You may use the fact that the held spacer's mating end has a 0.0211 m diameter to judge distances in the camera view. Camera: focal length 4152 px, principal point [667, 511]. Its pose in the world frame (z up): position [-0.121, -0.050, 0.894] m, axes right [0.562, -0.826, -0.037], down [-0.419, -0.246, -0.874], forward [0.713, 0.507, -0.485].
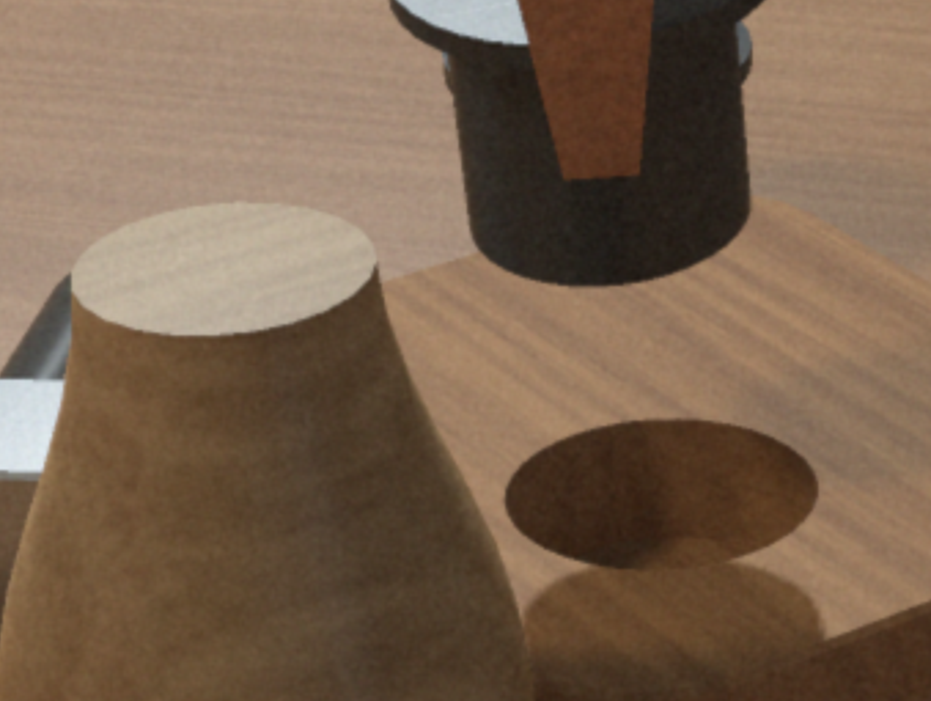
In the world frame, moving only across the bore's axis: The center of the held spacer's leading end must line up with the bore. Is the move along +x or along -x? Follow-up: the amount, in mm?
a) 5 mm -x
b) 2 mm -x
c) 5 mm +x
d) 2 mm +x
b
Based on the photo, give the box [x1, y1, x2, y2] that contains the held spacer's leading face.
[470, 140, 751, 287]
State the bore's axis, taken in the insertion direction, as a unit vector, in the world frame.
[0.00, 0.00, -1.00]
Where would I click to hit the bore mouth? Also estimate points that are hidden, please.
[661, 491]
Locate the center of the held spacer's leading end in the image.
[610, 211]
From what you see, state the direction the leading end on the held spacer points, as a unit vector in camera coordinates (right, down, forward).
[0.08, 0.82, 0.57]
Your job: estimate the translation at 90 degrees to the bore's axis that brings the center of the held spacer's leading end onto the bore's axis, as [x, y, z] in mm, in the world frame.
[-1.8, -4.9, 0.0]
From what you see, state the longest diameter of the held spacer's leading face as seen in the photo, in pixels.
281 px
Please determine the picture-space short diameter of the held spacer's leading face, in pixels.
144 px
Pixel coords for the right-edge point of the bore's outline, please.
[818, 484]
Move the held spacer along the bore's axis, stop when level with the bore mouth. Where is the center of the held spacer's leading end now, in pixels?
[622, 466]
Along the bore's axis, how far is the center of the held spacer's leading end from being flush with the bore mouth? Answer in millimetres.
22 mm
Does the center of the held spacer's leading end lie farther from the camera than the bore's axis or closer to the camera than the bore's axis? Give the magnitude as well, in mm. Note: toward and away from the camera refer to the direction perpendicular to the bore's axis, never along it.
farther, 4 mm
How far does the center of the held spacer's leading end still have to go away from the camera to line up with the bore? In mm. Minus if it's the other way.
-4
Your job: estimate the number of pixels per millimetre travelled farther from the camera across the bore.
6.3
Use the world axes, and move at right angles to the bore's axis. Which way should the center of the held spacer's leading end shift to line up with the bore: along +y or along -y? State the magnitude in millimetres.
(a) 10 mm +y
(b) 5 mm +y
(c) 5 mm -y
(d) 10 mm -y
c
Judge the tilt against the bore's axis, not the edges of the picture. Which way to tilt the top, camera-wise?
Away from the camera.
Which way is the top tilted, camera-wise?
Toward the camera.
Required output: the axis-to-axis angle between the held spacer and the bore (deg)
6°
